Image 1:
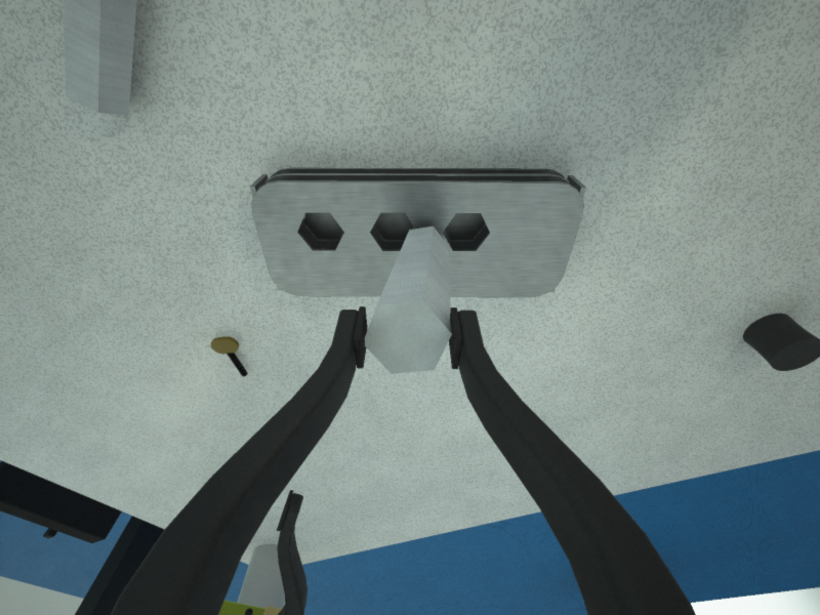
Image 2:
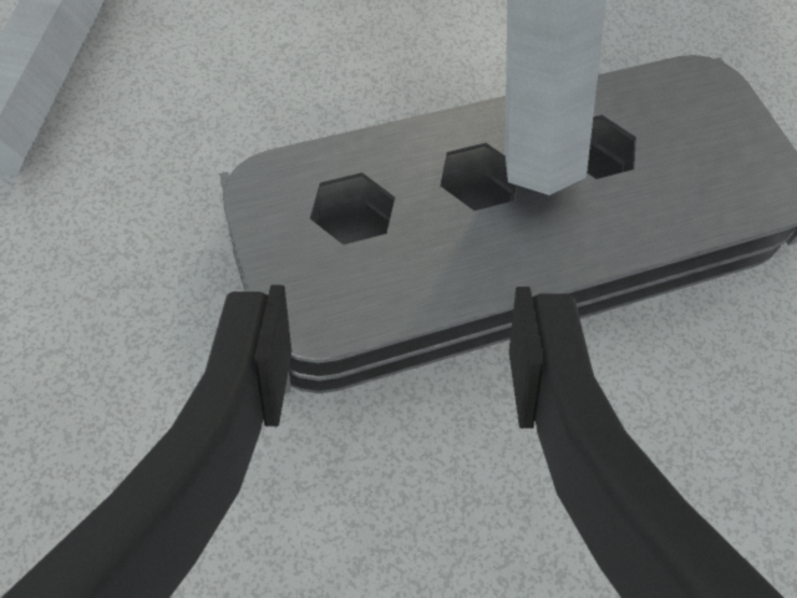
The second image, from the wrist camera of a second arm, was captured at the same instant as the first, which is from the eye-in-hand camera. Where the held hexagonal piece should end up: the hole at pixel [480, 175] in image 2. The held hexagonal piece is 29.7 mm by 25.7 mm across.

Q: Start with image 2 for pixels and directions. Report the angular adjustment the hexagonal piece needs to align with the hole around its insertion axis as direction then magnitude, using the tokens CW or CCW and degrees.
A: CW 10.4
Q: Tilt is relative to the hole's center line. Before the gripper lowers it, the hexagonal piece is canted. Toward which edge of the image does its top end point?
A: Left
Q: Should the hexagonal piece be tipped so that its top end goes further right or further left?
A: right
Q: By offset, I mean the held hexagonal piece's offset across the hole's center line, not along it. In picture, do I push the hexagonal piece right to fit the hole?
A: No
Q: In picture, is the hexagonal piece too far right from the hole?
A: Yes
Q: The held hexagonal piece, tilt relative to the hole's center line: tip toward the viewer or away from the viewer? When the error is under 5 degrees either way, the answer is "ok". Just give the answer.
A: Toward
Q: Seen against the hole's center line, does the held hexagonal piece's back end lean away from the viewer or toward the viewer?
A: Away
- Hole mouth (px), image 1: (393,232)
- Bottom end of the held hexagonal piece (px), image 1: (424,248)
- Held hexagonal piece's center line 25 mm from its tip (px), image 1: (422,259)
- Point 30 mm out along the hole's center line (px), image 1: (391,255)
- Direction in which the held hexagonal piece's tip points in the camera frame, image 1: [0.09, -0.41, 0.91]
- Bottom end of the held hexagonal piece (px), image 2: (544,164)
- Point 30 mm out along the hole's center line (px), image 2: (495,118)
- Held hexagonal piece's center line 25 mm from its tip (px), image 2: (548,104)
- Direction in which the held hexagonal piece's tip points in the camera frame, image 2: [0.09, 0.64, 0.77]
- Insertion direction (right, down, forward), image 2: [-0.07, 0.47, 0.88]
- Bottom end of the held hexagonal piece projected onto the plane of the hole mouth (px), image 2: (539,178)
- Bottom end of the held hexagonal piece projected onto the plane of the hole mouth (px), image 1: (424,242)
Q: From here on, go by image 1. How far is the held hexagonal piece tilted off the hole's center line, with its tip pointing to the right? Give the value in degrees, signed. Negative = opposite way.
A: 4.8
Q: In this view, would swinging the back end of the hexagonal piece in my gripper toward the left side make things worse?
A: Yes
